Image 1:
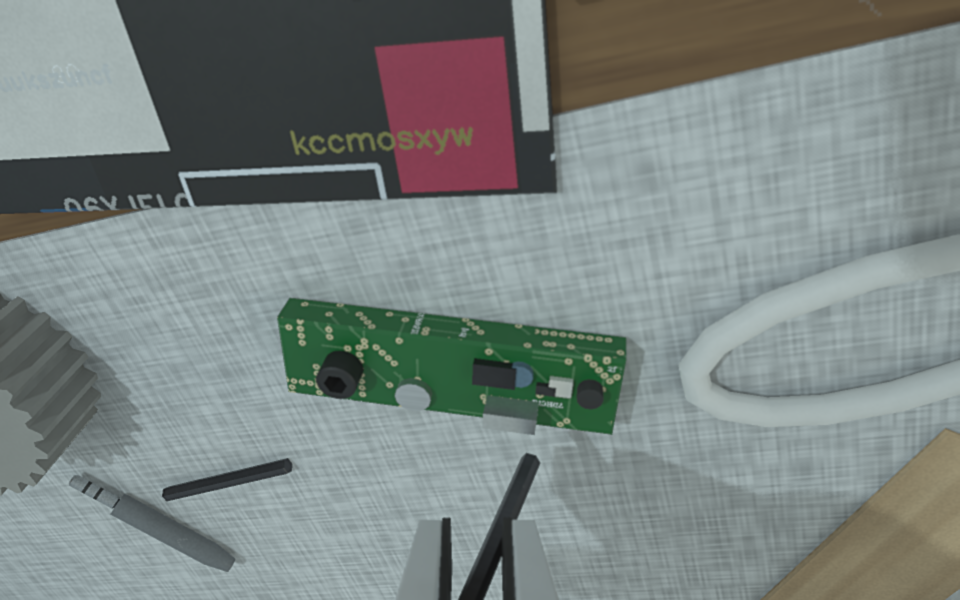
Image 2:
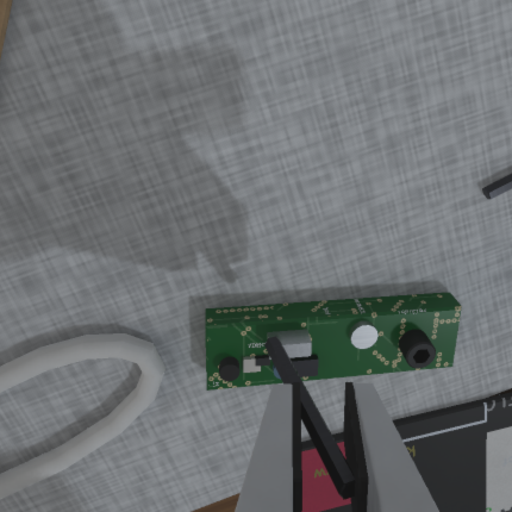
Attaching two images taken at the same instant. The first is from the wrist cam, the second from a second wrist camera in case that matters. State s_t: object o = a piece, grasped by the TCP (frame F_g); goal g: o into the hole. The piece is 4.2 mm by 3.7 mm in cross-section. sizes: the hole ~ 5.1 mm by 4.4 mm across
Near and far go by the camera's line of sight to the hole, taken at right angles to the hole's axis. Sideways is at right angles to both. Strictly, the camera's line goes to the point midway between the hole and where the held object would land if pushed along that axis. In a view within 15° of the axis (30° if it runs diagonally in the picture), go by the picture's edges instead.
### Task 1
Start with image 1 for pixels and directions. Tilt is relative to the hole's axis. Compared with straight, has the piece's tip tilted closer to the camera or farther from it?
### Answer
Closer to the camera.
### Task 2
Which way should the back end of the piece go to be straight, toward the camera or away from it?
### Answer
Toward the camera, by 3°.
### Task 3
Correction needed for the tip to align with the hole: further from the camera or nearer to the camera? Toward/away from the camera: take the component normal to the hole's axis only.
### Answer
Nearer
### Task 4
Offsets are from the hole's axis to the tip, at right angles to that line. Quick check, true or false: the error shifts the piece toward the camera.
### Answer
False
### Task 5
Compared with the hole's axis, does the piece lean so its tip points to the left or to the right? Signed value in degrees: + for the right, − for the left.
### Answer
12
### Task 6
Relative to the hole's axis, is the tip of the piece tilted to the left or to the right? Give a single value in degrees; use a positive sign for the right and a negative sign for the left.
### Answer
12
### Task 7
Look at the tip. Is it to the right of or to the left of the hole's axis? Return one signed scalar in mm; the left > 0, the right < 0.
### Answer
-43
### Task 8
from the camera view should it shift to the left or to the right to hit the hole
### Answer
to the left
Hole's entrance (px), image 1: (335, 384)
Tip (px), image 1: (531, 459)
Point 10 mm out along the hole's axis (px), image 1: (319, 417)
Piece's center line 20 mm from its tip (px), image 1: (498, 534)
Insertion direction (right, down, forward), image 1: [0.15, -0.56, 0.81]
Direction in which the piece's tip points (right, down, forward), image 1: [0.36, -0.53, 0.77]
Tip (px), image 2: (272, 342)
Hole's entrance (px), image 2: (421, 356)
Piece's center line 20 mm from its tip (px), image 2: (302, 400)
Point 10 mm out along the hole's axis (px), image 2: (437, 382)
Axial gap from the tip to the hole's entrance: 3 mm
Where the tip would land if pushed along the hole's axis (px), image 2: (270, 335)
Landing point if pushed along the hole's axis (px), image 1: (532, 448)
